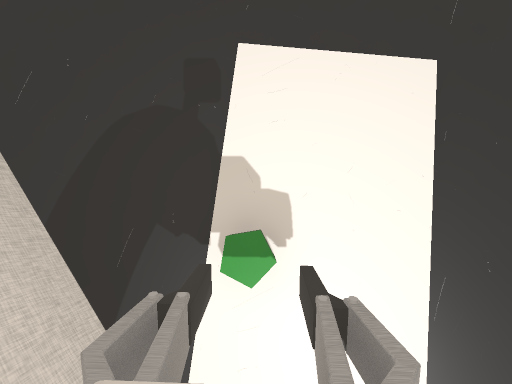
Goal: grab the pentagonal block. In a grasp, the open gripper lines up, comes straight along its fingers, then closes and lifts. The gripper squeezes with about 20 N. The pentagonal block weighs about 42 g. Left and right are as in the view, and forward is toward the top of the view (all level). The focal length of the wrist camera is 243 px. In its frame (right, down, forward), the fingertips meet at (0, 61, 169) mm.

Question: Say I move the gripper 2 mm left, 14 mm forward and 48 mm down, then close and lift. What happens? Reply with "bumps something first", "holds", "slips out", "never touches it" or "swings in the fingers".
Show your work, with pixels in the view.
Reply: Open fingertips: (221, 251) and (289, 252)
Their height above the table: 10 mm
Way in: clear.
The fingers overlap it by 27 mm from their tips.
Width at the pads: 44 mm
Once gripped, the pads press on it head-on.
Weight: about 42 g
Center of mass: (248, 254)
The pads can hold that.
Answer: holds

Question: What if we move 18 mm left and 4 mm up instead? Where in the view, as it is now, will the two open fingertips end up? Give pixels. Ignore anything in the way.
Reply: (184, 280) and (273, 282)

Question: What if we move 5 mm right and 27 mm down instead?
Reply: (224, 272) and (300, 273)

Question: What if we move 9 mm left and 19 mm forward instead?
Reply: (199, 251) and (285, 252)

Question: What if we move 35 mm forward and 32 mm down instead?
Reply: (220, 227) and (293, 228)

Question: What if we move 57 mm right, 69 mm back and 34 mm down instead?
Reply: (291, 361) and (369, 364)
